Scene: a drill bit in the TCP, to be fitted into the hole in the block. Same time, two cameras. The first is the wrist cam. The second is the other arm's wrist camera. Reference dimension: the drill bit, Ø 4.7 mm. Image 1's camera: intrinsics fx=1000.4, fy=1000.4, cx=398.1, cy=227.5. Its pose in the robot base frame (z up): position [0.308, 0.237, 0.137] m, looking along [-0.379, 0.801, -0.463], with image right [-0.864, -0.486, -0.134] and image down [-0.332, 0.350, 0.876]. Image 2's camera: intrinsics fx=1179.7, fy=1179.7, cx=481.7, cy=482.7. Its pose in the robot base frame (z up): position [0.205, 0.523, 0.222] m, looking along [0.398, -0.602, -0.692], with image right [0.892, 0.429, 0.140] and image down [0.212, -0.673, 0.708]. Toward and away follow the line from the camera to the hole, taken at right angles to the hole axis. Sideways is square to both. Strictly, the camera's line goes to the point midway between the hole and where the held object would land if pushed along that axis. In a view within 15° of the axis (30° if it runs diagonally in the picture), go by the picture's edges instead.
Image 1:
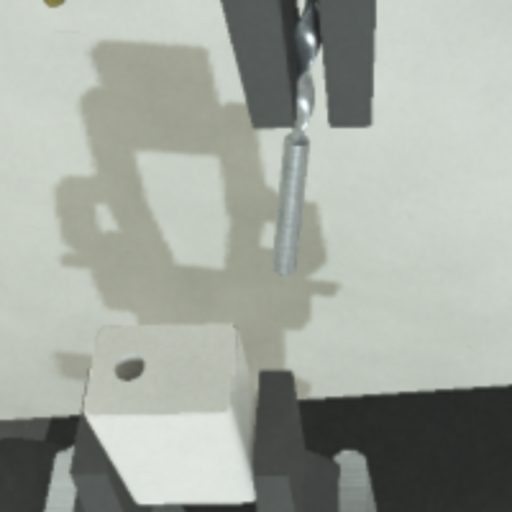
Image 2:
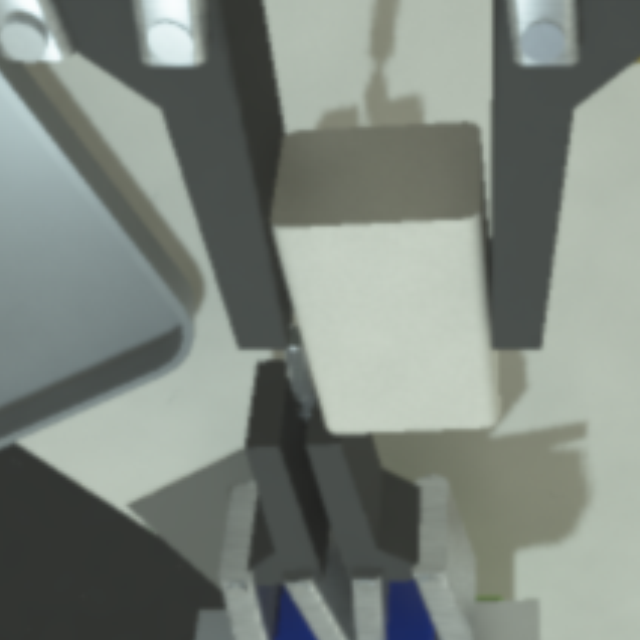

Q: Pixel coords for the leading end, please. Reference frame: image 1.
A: [283, 269]
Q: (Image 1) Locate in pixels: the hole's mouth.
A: [129, 367]
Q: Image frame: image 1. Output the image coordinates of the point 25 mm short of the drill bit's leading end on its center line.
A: [295, 153]
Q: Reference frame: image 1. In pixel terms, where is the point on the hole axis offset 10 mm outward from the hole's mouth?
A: [117, 340]
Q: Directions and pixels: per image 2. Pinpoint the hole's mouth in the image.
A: [452, 381]
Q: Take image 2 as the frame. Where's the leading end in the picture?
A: [294, 336]
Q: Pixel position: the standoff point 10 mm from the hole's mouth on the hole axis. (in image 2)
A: [457, 420]
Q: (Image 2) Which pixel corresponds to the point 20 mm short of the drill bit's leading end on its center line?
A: [300, 372]
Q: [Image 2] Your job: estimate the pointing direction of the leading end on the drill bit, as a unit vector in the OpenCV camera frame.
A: [0.09, -0.22, -0.97]
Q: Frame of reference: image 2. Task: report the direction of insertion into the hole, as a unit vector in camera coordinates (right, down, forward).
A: [-0.06, -0.58, -0.81]
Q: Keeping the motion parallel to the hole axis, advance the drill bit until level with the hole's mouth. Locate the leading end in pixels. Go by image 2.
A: [287, 311]
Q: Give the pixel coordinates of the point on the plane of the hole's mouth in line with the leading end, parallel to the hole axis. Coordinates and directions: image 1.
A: [286, 287]
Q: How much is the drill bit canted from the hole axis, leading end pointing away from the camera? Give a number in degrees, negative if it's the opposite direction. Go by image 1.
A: -19
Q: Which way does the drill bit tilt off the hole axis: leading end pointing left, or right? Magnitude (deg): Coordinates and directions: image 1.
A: 16 degrees left
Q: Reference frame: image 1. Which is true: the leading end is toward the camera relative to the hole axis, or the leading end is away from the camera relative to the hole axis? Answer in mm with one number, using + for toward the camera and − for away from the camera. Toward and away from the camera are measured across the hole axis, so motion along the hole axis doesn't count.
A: -7
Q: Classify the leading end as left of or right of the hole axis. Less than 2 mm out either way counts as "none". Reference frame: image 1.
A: Right
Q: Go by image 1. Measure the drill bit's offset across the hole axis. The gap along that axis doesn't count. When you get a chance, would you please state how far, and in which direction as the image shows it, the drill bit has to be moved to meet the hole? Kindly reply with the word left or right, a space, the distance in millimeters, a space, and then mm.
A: left 32 mm
